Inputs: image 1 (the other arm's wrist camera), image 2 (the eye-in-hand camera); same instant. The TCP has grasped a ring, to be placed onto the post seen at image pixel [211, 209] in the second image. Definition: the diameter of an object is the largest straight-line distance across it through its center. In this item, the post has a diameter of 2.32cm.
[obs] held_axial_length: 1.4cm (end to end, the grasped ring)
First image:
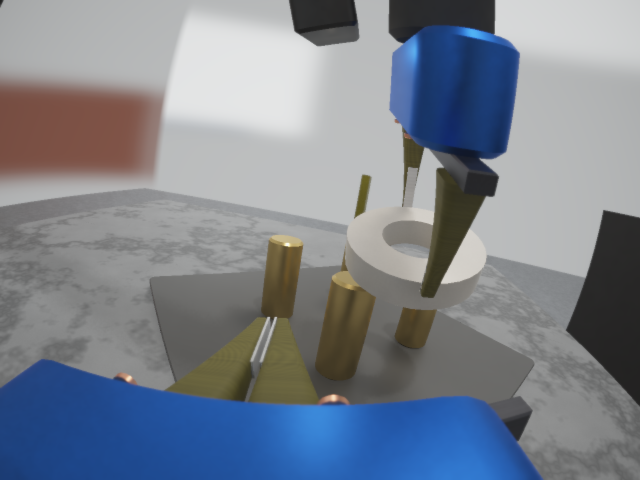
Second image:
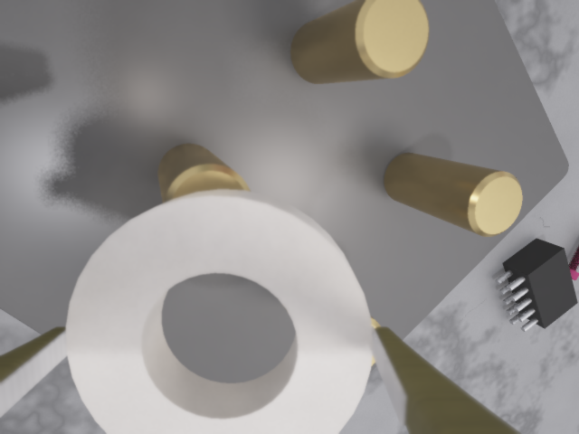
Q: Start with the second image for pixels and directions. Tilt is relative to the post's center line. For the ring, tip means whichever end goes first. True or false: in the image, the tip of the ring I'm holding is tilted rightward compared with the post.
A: True
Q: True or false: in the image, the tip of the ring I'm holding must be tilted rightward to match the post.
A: False
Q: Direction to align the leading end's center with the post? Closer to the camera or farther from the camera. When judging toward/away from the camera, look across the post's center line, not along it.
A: Closer
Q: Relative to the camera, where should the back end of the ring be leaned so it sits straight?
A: Away from the camera
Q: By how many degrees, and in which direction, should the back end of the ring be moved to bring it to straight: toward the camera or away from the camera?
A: 13°, away from the camera
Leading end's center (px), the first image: [412, 262]
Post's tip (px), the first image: [356, 278]
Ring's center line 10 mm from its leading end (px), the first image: [416, 244]
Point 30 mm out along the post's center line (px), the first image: [368, 217]
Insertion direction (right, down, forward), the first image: [-0.16, 0.96, 0.23]
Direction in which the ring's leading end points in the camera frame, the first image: [-0.01, 0.85, 0.52]
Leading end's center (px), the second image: [229, 321]
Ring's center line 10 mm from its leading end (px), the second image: [222, 339]
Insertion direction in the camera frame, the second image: [-0.32, -0.26, 0.91]
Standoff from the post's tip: 0.0127 m
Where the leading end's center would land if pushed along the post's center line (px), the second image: [220, 298]
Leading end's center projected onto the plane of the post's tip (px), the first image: [406, 286]
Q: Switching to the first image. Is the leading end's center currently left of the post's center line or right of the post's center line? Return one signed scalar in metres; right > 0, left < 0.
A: 0.0252
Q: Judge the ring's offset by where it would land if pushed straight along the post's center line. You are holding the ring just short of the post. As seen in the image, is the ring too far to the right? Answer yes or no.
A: Yes
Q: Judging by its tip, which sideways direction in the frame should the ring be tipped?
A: Left
